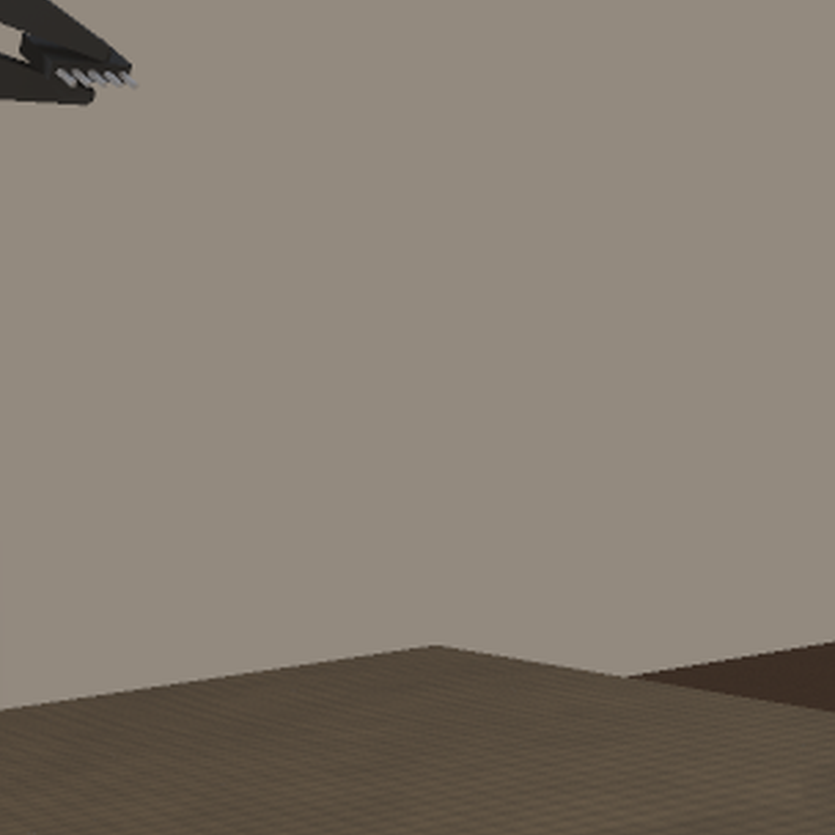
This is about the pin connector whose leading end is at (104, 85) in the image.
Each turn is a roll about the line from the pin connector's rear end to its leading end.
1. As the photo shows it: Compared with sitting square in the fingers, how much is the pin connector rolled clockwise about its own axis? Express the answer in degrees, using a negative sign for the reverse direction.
-13
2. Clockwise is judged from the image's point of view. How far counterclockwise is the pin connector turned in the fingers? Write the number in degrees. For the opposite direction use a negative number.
+13
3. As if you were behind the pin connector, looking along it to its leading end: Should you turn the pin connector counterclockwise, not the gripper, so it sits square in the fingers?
Yes
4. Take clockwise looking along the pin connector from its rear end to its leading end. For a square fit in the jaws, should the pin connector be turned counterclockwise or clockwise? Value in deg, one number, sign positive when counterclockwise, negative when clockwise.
+13
